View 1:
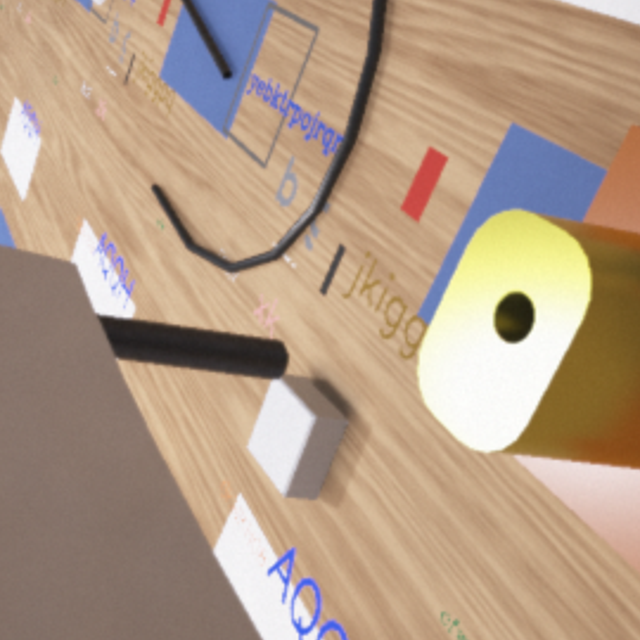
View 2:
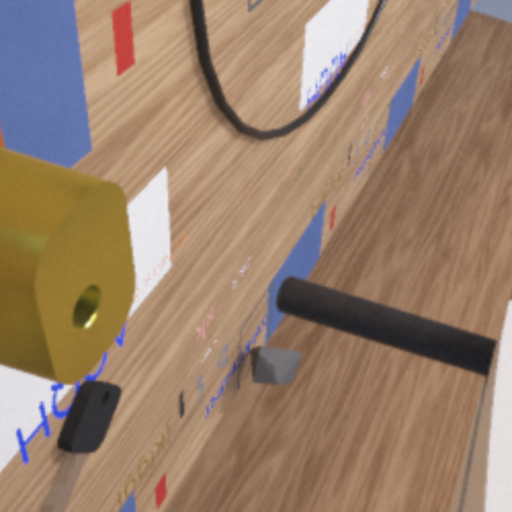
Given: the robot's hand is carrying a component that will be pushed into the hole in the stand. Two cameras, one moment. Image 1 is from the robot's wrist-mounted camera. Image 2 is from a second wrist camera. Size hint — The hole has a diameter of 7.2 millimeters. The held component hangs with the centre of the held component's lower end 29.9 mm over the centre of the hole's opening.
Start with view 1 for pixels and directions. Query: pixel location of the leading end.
(279, 360)

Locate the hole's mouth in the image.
(513, 317)

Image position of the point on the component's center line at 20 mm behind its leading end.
(147, 342)

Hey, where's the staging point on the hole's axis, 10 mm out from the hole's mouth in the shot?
(453, 307)

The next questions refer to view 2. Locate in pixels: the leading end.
(281, 292)

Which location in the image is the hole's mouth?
(87, 307)

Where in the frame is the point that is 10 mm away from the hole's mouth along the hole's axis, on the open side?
(148, 326)

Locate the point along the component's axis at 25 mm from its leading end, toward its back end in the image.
(442, 342)

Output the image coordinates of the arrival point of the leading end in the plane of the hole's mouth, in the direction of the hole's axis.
(88, 232)

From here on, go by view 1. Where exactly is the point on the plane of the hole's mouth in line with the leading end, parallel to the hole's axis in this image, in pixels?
(459, 385)

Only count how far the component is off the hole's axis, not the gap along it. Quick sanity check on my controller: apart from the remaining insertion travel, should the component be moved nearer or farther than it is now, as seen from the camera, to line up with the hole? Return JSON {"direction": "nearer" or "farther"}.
{"direction": "nearer"}

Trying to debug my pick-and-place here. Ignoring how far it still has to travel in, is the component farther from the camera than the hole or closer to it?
Farther

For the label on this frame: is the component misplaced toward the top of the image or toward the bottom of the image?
Bottom

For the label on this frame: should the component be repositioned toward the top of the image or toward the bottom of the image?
Top

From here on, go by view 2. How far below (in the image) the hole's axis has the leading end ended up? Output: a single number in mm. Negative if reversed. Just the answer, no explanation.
-10.9

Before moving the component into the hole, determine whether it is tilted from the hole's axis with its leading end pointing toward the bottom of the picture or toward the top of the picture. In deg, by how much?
0°
